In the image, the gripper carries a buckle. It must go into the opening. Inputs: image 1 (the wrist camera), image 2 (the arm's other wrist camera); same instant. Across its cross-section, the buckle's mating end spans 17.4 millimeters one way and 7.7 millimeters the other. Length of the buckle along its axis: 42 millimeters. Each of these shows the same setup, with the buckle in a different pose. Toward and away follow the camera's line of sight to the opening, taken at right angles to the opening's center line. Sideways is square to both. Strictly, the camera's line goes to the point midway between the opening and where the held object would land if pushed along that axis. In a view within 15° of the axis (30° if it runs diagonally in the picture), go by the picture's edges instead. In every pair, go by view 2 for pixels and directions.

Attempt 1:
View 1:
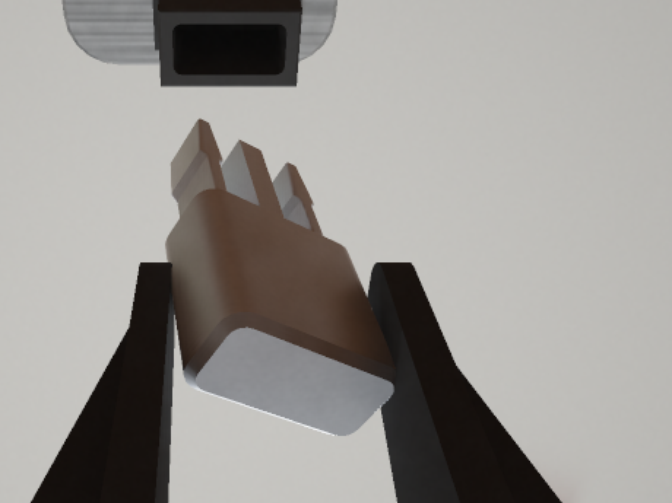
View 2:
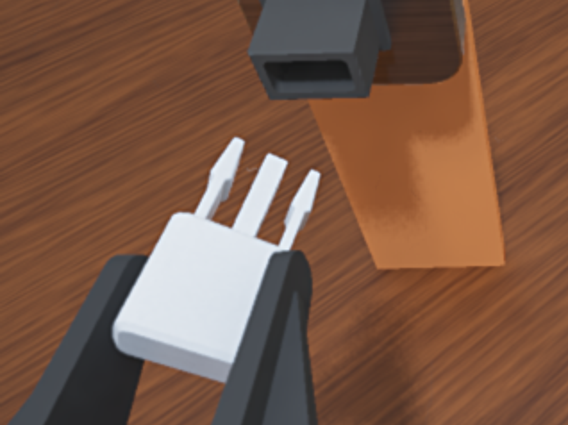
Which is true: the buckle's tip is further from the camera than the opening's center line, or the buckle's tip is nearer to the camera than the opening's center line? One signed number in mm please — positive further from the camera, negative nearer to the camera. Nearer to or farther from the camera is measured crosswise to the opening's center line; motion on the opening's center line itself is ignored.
-2.8

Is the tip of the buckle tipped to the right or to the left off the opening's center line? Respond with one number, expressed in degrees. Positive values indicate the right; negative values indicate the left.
6.3

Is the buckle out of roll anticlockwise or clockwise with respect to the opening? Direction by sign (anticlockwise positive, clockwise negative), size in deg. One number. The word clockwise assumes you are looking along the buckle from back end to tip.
-31.3

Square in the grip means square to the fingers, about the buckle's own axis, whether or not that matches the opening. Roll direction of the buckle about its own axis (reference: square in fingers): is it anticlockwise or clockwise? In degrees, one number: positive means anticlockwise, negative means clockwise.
-31.3
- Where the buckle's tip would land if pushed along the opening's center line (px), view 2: x=304, y=64

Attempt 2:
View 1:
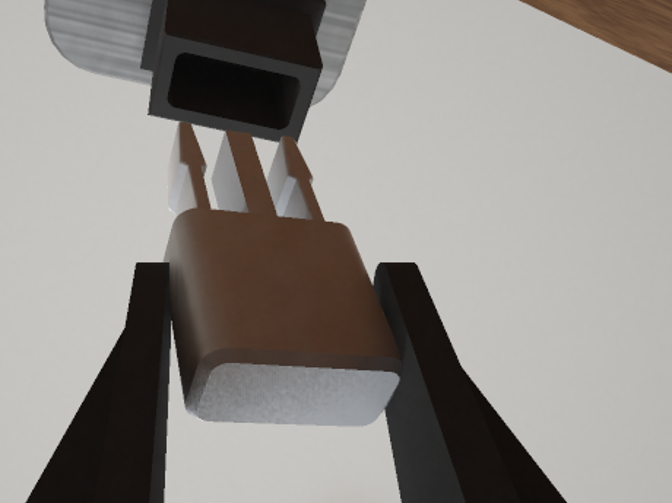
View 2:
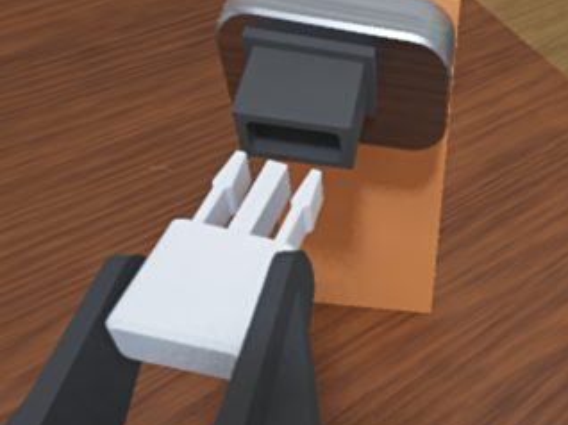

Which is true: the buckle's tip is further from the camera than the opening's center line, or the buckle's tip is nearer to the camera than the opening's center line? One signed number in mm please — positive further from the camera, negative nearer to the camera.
-3.0

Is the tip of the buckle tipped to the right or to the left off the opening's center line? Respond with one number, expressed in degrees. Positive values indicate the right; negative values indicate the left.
9.6

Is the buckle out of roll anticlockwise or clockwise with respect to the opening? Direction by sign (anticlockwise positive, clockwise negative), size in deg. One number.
-0.3

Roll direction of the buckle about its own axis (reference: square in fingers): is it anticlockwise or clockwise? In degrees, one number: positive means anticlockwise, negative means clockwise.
-13.7
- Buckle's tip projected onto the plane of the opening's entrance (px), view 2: x=293, y=131

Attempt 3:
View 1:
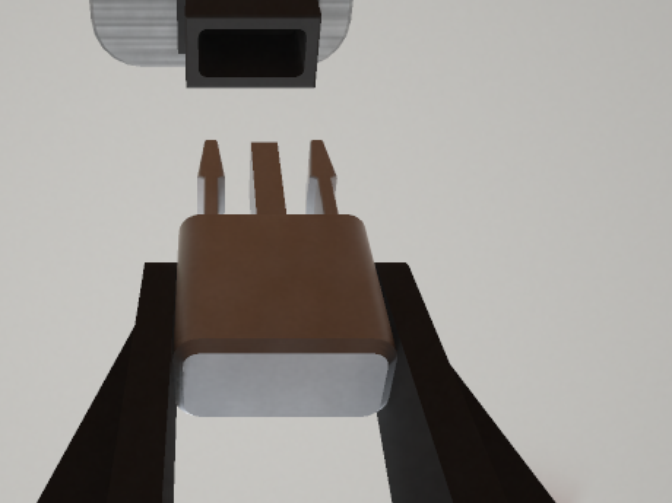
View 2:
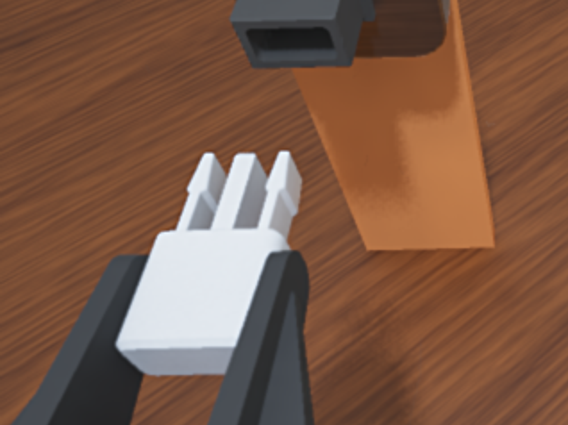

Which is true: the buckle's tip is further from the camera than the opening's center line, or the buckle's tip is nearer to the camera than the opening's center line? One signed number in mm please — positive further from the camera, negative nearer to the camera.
0.0

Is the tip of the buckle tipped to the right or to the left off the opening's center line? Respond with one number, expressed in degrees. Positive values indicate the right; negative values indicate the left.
0.0

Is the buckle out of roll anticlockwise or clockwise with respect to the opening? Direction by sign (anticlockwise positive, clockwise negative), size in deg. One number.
0.0

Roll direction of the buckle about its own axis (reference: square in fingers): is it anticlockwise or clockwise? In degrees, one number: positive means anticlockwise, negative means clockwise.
0.0
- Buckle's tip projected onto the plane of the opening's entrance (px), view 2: x=292, y=44

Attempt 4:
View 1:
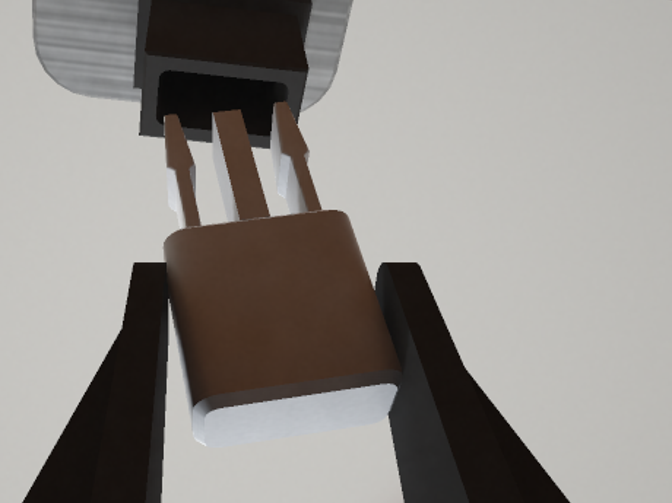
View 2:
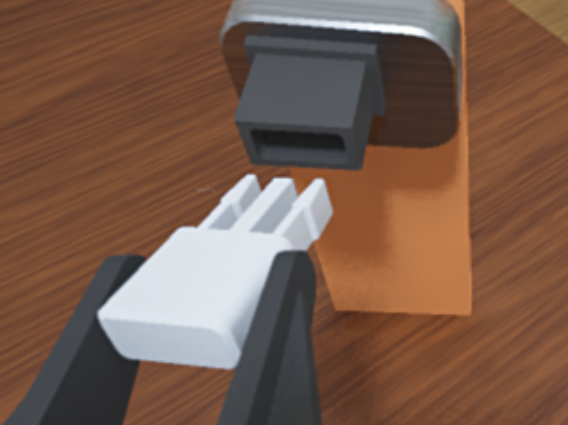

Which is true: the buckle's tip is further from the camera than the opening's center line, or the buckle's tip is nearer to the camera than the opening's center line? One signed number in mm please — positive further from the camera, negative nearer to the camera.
1.7

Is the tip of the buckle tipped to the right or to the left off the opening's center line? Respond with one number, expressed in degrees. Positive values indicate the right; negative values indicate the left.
15.5

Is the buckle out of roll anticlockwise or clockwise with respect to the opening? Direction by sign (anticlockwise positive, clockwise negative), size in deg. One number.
7.8

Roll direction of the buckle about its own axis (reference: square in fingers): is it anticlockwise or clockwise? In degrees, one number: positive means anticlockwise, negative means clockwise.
-0.2
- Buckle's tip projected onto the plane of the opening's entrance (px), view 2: x=301, y=153

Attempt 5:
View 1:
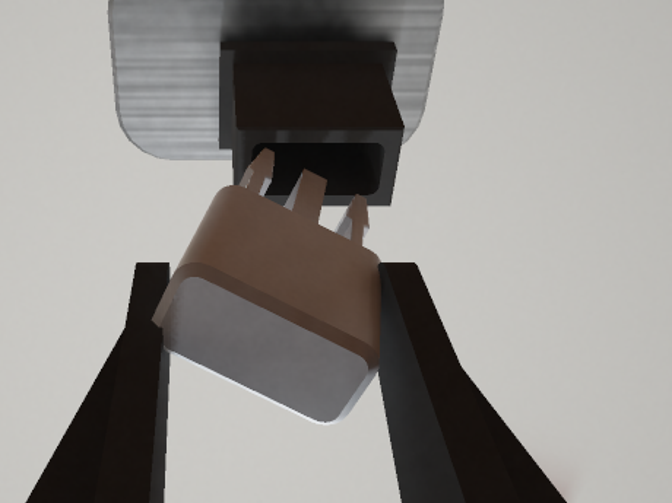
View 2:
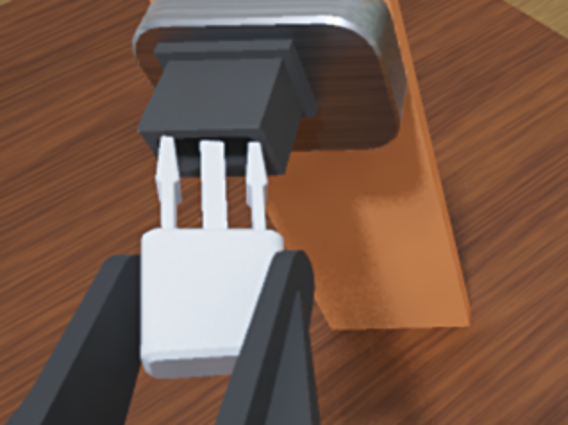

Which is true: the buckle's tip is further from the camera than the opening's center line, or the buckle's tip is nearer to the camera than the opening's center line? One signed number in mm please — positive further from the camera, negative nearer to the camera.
-3.3

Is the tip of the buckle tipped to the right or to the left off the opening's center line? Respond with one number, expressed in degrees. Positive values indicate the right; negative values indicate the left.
-16.2

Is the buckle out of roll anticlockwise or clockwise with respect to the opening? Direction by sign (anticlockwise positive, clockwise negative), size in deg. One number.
-22.7

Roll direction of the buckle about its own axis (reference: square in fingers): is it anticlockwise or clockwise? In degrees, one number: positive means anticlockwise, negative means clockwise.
-23.9
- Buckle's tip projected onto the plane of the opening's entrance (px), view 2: x=216, y=143
